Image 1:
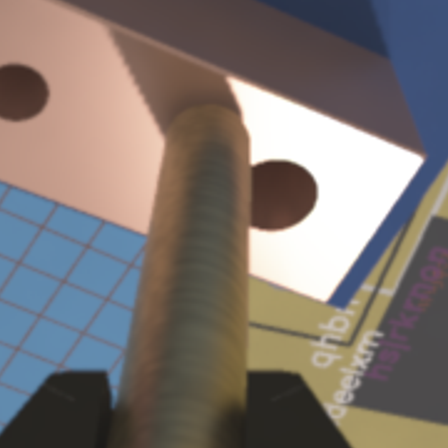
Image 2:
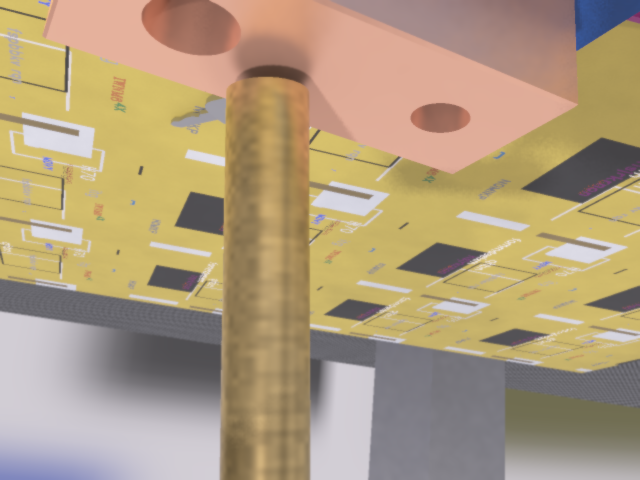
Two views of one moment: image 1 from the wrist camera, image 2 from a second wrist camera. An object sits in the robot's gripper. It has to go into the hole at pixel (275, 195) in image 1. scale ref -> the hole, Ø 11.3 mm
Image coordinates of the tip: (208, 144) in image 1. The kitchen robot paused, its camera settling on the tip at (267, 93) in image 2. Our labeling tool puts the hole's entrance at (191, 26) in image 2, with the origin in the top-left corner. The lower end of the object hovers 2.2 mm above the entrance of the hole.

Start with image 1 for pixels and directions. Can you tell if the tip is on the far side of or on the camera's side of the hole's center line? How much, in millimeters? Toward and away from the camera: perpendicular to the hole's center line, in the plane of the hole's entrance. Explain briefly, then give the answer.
Image 1: tip at (208, 144), hole at (275, 195)
Image 2: tip at (267, 93), hole at (191, 26)
Let g be the gap along the axis, d the offset away from image 1's camera, and s the offset to the right in image 1
s ≈ -7.2 mm
In image 1 it looks -7.1 mm out along the axis: 0.6 g + 0.8 d + 0.03 s = -7.1
In image 2 it looks 5.7 mm out along the axis: 0.83 g - 0.53 d + 0.2 s = 5.7
Solving: g = 2.1 mm, d = -10.2 mm
Answer: camera's side, 10.2 mm
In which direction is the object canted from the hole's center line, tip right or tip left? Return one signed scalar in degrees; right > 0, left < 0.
4
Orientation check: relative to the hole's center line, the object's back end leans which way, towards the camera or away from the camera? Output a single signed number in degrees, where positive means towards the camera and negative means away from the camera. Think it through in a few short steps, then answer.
If it were straight, the object would be seen about 34° from end-on
It's seen about 24° from end-on
Its back end leans 34 - 24 = 10° towards the camera, so its tip points away from the camera
Answer: 10
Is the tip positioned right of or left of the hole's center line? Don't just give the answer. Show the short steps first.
Tip at (208, 144), hole at (275, 195)
Gap along the axis ≈ 2.2 mm
Pushed straight in, it lands at (207, 134)
Its miss has a component of 59.1 px left
Scale that way ≈ 8.2 px/mm
Offset = 59.1 / 8.2 = 7.2 mm
Answer: left
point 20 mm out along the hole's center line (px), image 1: (293, 308)
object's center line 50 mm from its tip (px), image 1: (180, 415)
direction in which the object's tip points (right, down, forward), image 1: [0.00, -0.24, 0.97]
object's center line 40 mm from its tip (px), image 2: (265, 425)
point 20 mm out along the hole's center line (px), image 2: (163, 188)
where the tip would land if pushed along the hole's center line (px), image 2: (269, 77)
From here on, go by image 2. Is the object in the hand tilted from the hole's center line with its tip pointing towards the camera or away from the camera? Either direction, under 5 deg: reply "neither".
towards
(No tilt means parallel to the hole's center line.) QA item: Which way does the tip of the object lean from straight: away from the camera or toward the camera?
The tip leans 9° toward the camera.
